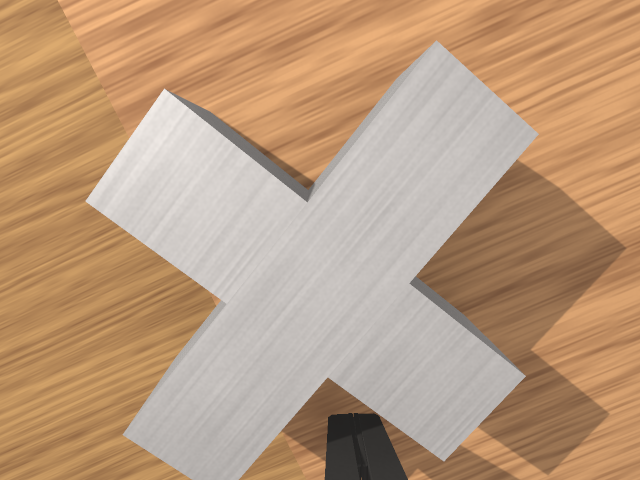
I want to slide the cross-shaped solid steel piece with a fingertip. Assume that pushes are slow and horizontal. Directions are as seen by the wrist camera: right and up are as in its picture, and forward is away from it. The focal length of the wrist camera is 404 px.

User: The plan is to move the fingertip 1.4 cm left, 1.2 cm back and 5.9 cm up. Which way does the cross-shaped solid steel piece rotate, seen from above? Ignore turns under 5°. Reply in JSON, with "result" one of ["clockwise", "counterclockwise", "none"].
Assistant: {"result": "none"}

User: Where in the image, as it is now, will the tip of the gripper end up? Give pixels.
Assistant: [295, 190]

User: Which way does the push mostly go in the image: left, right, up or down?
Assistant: up
